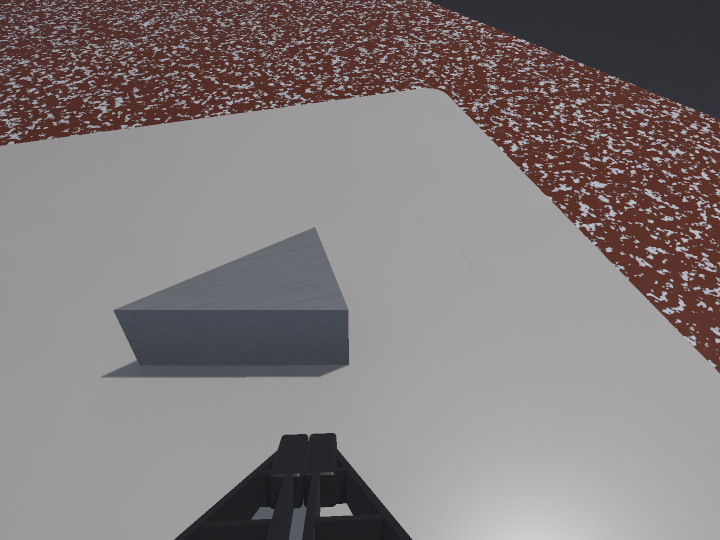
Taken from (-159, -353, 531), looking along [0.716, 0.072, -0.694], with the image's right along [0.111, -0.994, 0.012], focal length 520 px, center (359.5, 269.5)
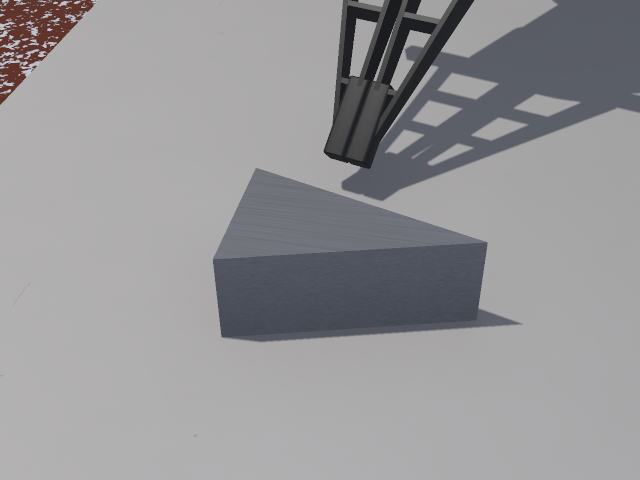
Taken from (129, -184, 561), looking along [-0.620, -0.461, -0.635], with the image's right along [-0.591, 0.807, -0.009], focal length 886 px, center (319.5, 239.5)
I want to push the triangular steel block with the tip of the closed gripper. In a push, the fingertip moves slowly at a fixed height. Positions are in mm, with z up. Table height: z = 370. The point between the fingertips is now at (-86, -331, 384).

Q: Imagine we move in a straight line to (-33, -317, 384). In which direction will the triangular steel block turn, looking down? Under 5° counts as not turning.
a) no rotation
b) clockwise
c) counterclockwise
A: c
